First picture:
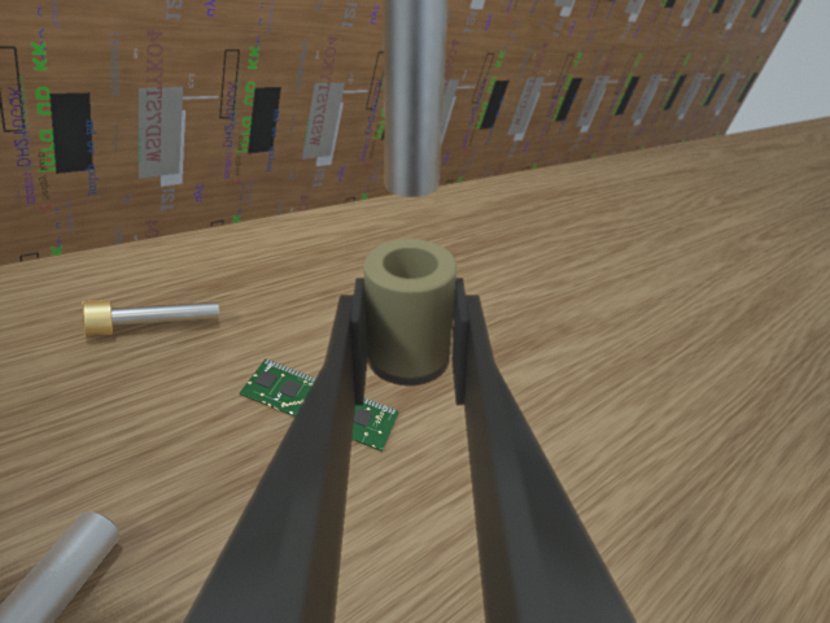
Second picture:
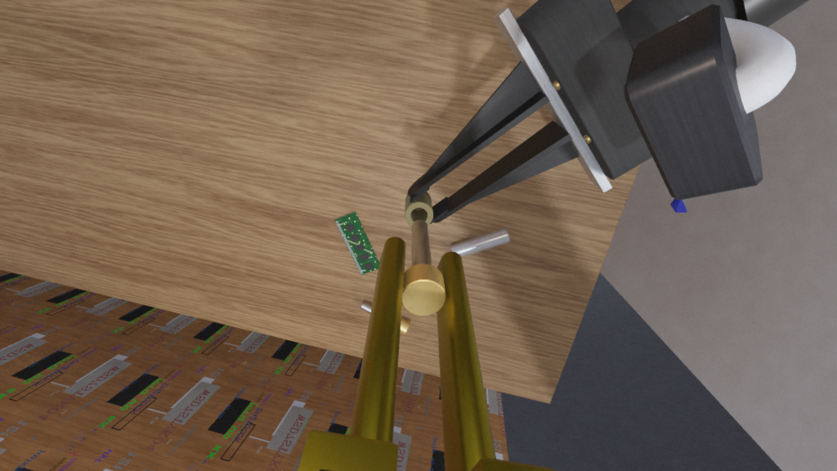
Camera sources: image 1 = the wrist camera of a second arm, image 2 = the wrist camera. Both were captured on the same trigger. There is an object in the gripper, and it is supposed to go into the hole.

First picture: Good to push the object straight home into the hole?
Yes. It's lined up and straight, so push it straight in.
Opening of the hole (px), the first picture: (410, 262)
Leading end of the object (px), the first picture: (411, 184)
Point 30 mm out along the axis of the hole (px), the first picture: (413, 115)
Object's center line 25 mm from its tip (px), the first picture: (414, 39)
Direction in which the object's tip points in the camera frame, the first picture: [-0.02, 0.78, 0.62]
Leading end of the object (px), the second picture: (419, 227)
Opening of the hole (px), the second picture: (419, 215)
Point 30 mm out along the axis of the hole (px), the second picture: (420, 237)
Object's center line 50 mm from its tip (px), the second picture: (422, 274)
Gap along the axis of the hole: 17.1 mm
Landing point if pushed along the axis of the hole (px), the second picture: (419, 215)
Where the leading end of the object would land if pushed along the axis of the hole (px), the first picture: (410, 262)
